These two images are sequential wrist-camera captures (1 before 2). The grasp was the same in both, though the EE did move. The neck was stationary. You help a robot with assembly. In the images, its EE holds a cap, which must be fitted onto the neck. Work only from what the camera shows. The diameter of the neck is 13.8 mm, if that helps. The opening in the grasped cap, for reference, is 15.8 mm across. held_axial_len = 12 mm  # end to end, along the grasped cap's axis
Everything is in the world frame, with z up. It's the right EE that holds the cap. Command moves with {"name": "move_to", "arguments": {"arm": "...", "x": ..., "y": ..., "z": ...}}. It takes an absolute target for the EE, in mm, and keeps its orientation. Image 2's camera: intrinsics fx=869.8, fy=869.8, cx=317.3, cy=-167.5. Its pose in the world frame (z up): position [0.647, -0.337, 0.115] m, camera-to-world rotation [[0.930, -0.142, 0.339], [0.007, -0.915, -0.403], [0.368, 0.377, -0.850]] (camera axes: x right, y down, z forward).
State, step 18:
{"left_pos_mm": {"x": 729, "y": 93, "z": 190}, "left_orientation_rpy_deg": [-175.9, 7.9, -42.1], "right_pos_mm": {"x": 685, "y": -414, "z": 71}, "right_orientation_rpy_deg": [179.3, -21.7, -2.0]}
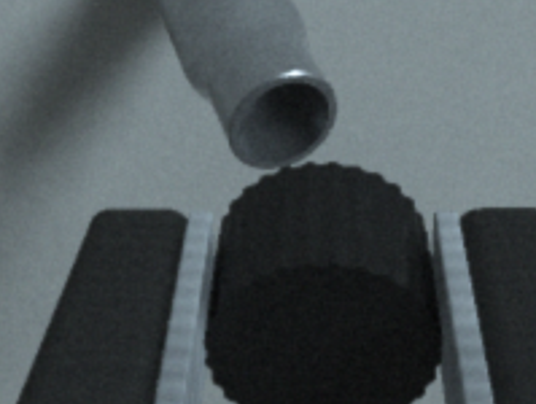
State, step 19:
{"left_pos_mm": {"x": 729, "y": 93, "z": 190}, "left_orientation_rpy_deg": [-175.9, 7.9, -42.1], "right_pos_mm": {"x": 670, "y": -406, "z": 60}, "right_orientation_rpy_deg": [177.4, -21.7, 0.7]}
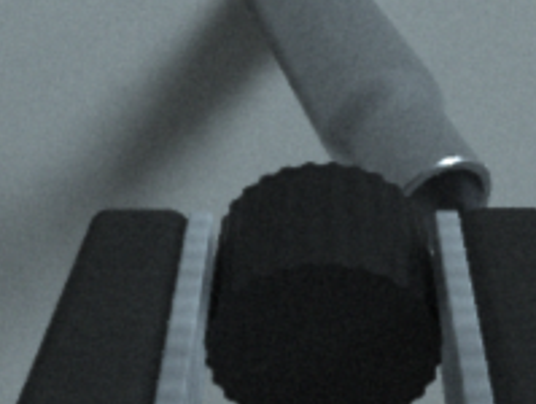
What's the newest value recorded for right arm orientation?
[177.4, -21.7, 0.7]
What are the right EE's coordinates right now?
{"x": 670, "y": -406, "z": 60}
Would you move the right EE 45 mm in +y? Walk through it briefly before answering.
Now at {"x": 670, "y": -406, "z": 60}
Move by {"x": 0, "y": 45, "z": 0}
x: 670 + 0 = 670
y: -406 + 45 = -361
z: 60 + 0 = 60
Final answer: {"name": "move_to", "arguments": {"arm": "right", "x": 670, "y": -361, "z": 60}}
